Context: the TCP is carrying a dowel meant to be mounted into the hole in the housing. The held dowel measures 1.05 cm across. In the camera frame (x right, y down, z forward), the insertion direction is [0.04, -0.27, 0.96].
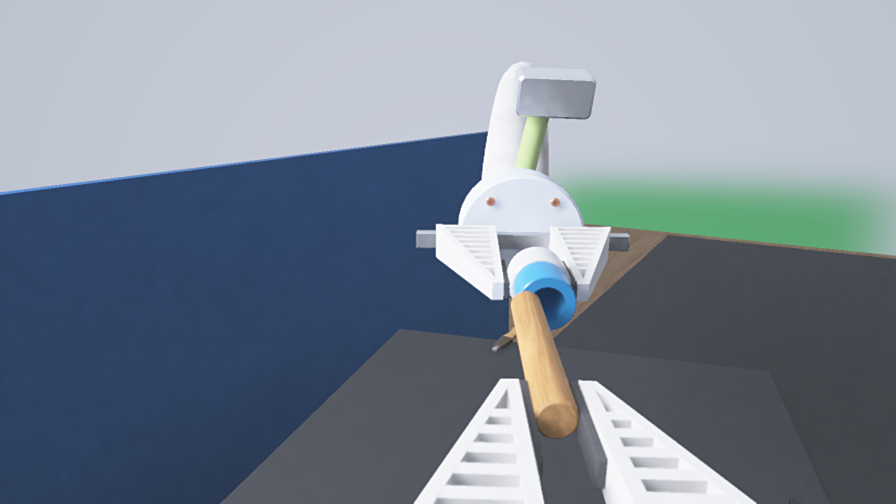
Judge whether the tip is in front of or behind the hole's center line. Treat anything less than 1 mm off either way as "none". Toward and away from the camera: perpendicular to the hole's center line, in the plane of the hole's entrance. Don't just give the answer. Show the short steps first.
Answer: Tip at (525, 304), hole at (547, 304)
Gap along the axis ≈ 0.2 mm
Pushed straight in, it lands at (525, 304)
Its miss has a component of 6.8 px toward the viewer
Scale that way ≈ 2.59 px/mm
Offset = 6.8 / 2.59 = 2.6 mm
Answer: In front

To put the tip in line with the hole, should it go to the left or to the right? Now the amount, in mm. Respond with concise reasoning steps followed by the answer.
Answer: Tip at (525, 304), hole at (547, 304)
Gap along the axis ≈ 0.2 mm
Pushed straight in, it lands at (525, 304)
Its miss has a component of 20.6 px to the left
Scale that way ≈ 2.8 px/mm
Offset = 20.6 / 2.8 = 7.4 mm
Answer: Right, 7.4 mm
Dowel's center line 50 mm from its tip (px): (543, 370)
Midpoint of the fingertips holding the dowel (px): (547, 392)
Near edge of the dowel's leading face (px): (521, 293)
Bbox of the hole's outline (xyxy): [528, 287, 565, 321]
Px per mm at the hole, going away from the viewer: 2.6
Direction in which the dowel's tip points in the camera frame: [0.04, -0.27, 0.96]
